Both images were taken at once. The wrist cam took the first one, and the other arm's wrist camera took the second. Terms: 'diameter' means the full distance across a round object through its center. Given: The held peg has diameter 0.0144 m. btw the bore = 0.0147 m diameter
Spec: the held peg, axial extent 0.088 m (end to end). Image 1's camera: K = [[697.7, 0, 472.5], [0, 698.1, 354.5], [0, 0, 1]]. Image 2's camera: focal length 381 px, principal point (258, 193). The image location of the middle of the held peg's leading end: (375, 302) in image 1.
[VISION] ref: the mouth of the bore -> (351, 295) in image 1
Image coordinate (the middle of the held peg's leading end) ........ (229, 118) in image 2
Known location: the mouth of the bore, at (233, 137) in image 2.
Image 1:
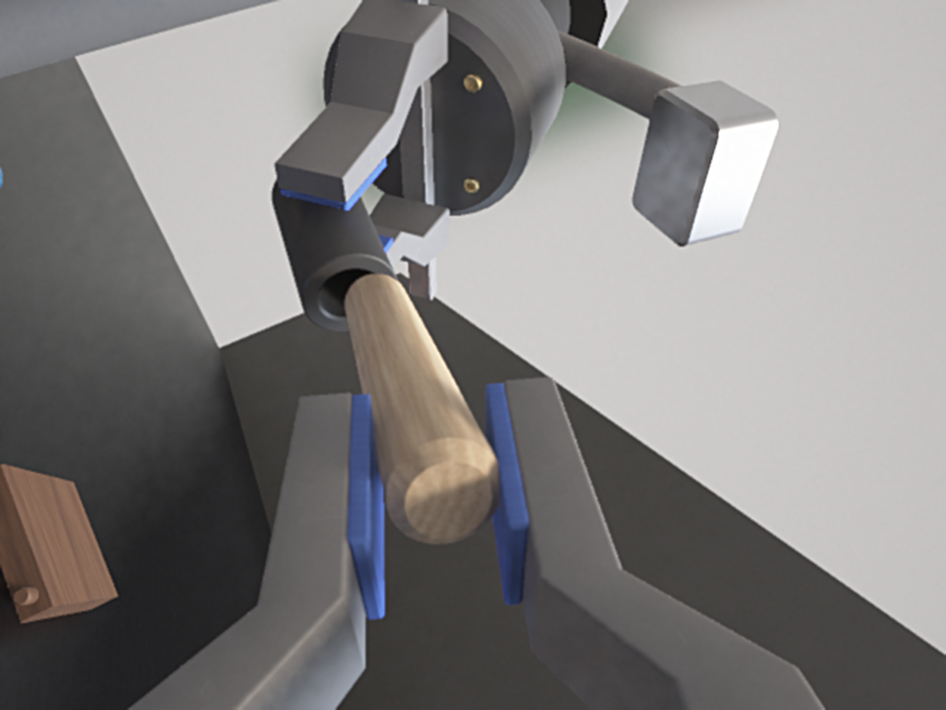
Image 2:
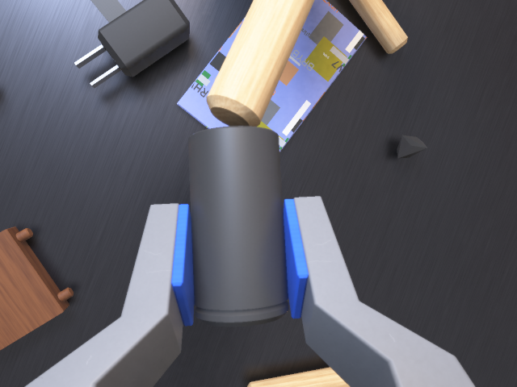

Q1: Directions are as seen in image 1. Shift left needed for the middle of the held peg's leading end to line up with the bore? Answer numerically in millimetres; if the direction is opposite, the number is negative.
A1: 4.8

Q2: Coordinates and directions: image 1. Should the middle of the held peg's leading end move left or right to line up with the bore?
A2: Left
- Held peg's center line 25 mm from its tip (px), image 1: (387, 335)
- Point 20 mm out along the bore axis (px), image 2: (229, 62)
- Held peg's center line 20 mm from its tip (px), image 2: (261, 50)

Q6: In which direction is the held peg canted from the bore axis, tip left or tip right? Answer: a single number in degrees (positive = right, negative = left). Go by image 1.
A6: 1

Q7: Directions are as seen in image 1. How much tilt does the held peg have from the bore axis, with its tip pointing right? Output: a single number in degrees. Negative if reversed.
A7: 1

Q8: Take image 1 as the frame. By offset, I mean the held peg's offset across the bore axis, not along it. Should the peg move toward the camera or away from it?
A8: toward
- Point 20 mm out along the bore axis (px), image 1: (372, 353)

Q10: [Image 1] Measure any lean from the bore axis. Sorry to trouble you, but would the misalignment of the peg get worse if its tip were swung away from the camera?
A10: Yes

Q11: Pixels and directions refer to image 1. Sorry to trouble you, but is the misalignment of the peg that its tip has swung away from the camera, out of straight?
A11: Yes
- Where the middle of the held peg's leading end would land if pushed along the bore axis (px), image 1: (372, 292)
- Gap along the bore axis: 3.5 mm
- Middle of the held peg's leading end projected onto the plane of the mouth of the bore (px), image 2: (230, 132)
